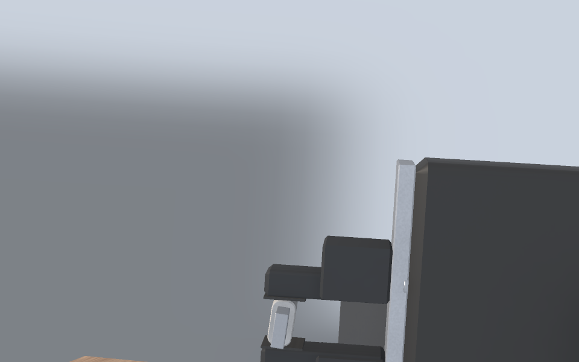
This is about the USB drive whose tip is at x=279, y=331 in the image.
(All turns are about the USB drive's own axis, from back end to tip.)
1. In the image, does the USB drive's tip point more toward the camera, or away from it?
Toward
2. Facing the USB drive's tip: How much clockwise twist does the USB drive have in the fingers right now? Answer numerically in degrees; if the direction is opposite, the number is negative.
5
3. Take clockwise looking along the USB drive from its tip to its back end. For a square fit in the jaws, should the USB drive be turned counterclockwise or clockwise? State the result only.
Counterclockwise
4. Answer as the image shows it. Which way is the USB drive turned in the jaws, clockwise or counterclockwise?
Clockwise
